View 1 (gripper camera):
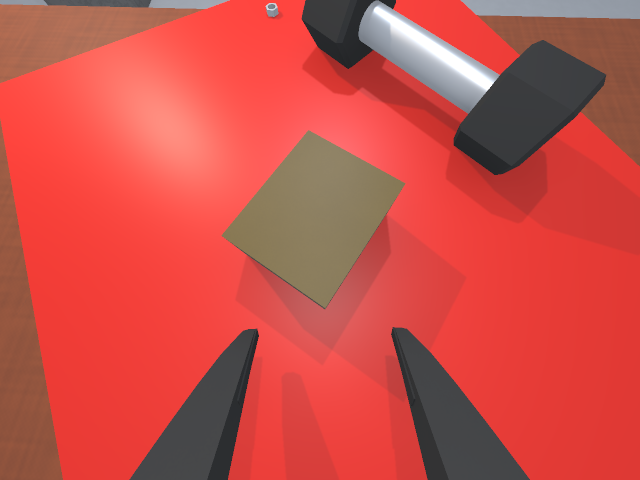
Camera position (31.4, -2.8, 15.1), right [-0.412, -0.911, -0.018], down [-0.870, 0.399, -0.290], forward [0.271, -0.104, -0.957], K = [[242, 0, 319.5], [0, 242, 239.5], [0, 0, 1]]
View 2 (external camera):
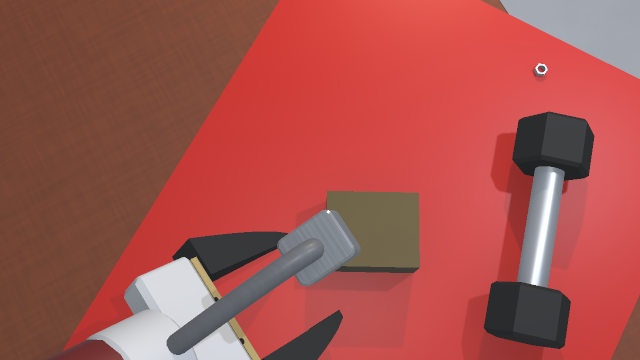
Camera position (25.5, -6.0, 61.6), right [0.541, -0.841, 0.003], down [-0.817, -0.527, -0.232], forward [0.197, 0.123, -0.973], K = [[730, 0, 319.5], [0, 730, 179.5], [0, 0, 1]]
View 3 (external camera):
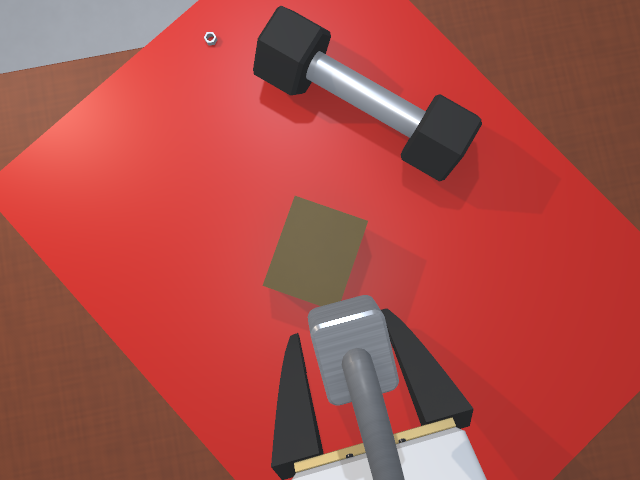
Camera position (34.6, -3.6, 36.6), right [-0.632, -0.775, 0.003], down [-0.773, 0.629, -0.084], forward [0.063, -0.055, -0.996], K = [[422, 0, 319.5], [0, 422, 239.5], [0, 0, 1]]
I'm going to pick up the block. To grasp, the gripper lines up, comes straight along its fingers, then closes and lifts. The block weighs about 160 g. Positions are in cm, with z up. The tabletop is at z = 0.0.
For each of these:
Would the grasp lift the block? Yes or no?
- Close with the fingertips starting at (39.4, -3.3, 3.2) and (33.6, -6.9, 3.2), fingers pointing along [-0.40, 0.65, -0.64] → Yes
